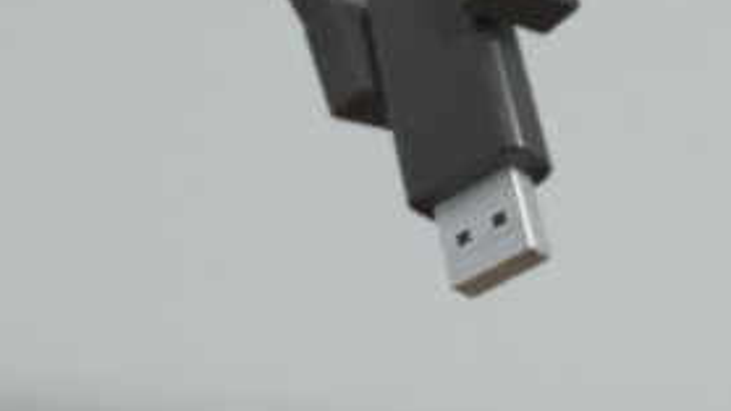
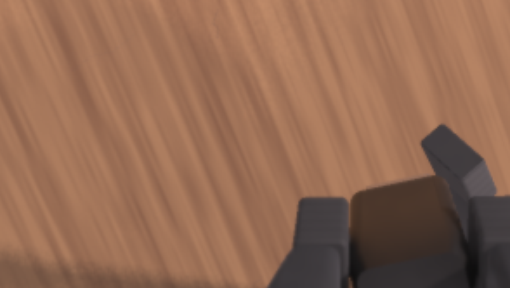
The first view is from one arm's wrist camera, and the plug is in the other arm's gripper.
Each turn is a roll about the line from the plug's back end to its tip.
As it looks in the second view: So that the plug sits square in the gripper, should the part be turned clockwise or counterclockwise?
clockwise
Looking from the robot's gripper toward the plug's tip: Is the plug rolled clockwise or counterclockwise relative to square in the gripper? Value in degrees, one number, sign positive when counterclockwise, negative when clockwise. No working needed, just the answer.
11.9
